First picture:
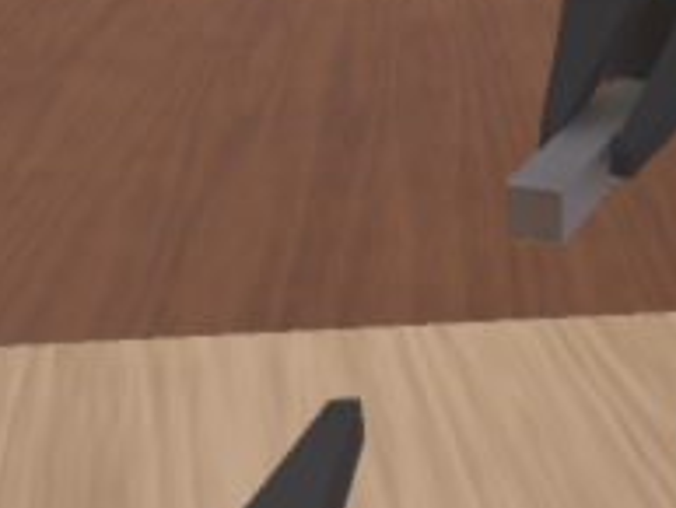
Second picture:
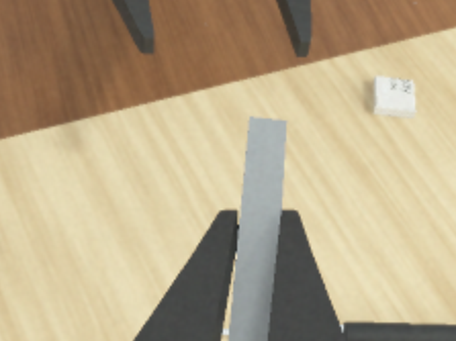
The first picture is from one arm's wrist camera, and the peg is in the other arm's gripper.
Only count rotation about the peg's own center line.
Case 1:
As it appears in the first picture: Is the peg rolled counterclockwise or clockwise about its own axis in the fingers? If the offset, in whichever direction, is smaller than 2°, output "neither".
Counterclockwise

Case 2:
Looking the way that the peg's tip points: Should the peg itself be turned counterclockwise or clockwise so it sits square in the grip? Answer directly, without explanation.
Counterclockwise

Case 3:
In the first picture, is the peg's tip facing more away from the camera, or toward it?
Toward

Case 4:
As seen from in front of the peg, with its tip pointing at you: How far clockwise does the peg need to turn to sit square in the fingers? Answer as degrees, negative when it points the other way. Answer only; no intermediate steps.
+8.7

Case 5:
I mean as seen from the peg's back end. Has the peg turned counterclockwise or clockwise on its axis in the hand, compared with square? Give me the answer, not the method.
Clockwise
